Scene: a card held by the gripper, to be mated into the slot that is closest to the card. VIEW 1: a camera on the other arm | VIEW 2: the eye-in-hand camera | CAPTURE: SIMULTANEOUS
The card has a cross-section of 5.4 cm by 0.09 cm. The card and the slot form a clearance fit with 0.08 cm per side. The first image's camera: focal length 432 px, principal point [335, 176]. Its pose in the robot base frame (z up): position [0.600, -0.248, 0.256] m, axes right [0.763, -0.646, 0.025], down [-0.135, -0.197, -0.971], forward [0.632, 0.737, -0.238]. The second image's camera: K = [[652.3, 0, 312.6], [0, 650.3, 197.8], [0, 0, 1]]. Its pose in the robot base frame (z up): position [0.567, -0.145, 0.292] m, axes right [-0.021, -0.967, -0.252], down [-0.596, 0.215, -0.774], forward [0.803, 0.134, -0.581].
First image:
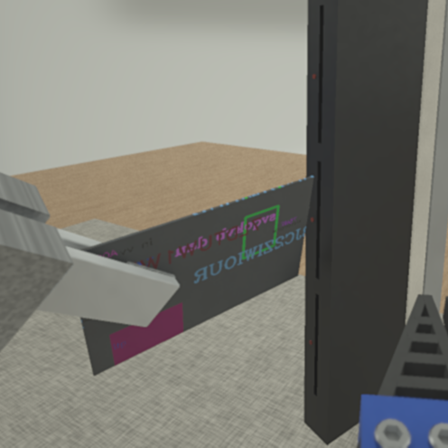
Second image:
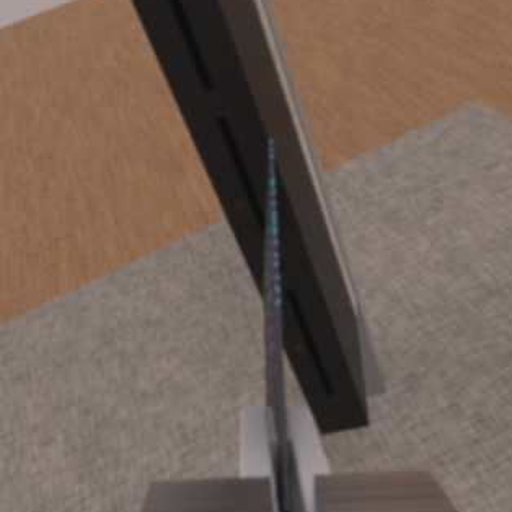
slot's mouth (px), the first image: [318, 222]
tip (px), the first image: [305, 229]
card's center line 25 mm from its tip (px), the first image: [254, 250]
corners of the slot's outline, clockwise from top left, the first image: [317, 160], [321, 161], [319, 279], [315, 277]
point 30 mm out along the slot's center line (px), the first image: [260, 237]
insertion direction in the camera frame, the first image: [0.75, -0.14, 0.65]
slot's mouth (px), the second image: [253, 200]
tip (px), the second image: [267, 220]
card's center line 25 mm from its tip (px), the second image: [269, 293]
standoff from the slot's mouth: 11 mm
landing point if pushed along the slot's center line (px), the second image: [268, 196]
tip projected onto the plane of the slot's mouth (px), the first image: [324, 224]
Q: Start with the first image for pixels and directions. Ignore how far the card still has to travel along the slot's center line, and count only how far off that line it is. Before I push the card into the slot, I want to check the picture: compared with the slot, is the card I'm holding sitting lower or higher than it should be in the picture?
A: lower
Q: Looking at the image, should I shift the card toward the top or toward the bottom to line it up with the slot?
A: Shift it toward the top of the image.
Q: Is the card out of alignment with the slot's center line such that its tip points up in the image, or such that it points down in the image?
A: up
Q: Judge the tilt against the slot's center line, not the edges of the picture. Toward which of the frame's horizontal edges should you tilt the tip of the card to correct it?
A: Toward the bottom edge
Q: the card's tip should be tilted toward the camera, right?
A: no
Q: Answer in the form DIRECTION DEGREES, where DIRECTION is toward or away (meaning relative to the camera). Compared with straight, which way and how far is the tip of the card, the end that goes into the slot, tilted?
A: toward 2
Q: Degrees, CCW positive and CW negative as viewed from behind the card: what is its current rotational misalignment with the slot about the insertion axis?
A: -19°
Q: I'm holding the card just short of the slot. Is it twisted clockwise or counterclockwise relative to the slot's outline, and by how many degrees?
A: Clockwise, 19 degrees.
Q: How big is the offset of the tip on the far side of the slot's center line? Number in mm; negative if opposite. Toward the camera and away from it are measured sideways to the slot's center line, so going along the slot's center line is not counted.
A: -4
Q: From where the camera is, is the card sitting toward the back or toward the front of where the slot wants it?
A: front
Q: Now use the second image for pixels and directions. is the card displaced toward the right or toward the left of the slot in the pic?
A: toward the right
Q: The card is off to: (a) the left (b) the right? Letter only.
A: b
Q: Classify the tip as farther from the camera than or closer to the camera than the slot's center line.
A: closer
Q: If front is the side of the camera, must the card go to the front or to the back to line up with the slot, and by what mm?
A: To the back, 2 mm.
